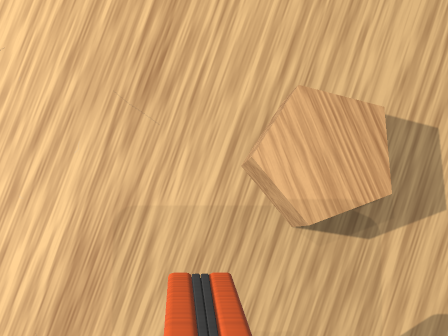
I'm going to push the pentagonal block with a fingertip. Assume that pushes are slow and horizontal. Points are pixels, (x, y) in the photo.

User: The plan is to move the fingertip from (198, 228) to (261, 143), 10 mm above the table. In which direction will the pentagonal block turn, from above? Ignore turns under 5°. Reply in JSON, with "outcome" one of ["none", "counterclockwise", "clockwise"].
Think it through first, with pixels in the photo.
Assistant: In the photo, it goes mostly up.
The center of mass is at (317, 158).
The push's line passes left of the center of mass.
Pushing up, left of the center of mass, turns it clockwise.
Answer: {"outcome": "clockwise"}
